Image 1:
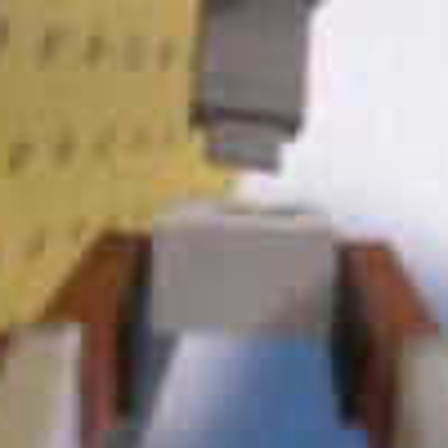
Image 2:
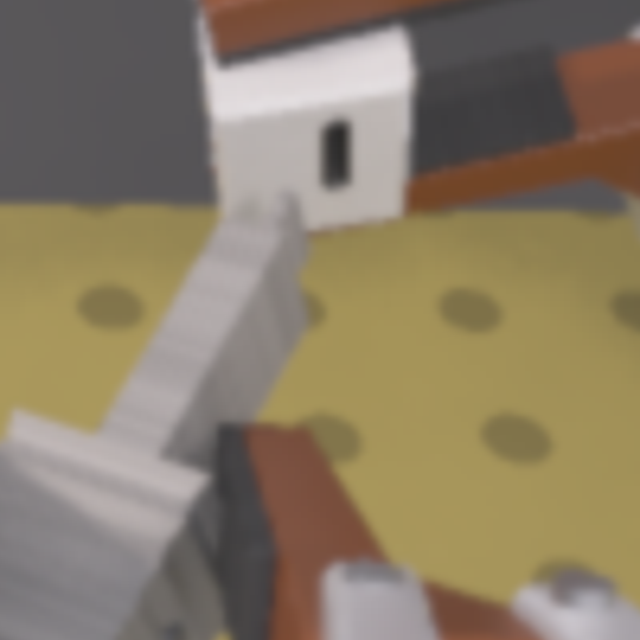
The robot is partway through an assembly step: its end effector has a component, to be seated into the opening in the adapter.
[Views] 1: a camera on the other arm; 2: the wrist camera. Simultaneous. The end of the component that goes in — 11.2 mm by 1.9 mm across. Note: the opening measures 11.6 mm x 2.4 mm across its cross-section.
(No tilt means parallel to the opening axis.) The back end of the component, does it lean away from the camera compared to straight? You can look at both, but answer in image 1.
Yes

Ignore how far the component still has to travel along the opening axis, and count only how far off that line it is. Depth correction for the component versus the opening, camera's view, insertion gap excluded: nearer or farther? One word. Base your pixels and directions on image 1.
nearer

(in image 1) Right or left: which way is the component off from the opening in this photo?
It's off to the left.
